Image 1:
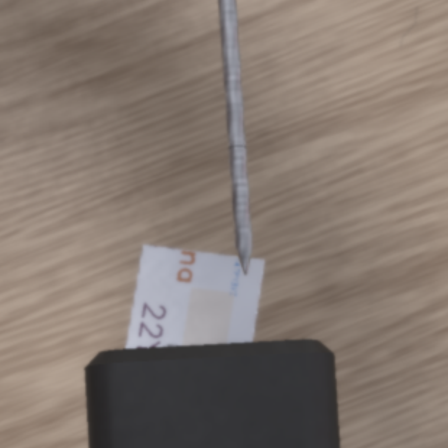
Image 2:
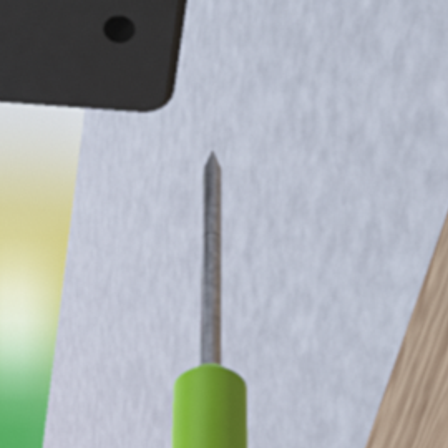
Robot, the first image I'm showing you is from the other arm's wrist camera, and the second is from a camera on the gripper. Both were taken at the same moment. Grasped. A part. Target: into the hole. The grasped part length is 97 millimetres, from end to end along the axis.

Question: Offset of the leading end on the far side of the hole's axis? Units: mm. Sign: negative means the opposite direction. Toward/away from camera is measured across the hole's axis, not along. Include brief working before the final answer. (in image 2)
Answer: Image 2: leading end at [212, 151], hole at [119, 29]
Image 1: leading end at [245, 275], hole at [184, 364]
Let g be the gap along the axis, d the offset away from image 2's camera, and s the offset to the right in image 2
s ≈ 10.8 mm
In image 2 it looks 14.5 mm out along the axis: 0.59 g + 0.81 d - 0.05 s = 14.5
In image 1 it looks 10.6 mm out along the axis: 1.0 g - 0.01 d - 0.08 s = 10.6
Solving: g = 11.6 mm, d = 10.1 mm
So: 10.1
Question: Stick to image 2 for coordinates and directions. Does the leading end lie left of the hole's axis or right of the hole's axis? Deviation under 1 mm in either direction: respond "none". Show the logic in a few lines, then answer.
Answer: Leading end at [212, 151], hole at [119, 29]
Gap along the axis ≈ 11.7 mm
Pushed straight in, it lands at [207, 91]
Its miss has a component of 84.1 px right
Scale that way ≈ 7.79 px/mm
Offset = 84.1 / 7.79 = 10.8 mm
So: Right
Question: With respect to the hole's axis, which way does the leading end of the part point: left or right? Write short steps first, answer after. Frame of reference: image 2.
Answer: Leading end at [212, 151]
30 mm back along its center line: [210, 333]
If it were straight, that would be at [228, 336]
The difference has a component of 18.0 px left
At about 9.02 px/mm, that's 18.0 / 9.02 = 2.0 mm
Its back end leans asin(2.0 / 30) = 4° that way, so its leading end points right
So: Right
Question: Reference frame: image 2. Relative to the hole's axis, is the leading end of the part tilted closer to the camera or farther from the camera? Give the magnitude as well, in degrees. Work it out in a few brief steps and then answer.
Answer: Leading end at [212, 151]
30 mm back along its center line: [210, 333]
If it were straight, that would be at [228, 336]
The difference has a component of 4.3 px closer to the camera
At about 5.7 px/mm, that's 4.3 / 5.7 = 0.8 mm
Its back end leans asin(0.8 / 30) = 2° that way, so its leading end points farther from the camera
So: Farther, 2°
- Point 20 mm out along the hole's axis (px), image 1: [174, 185]
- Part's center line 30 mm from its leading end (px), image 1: [229, 29]
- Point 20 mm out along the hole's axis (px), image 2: [121, 138]
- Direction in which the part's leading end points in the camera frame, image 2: [0.01, -0.81, 0.58]
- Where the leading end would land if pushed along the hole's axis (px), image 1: [251, 369]
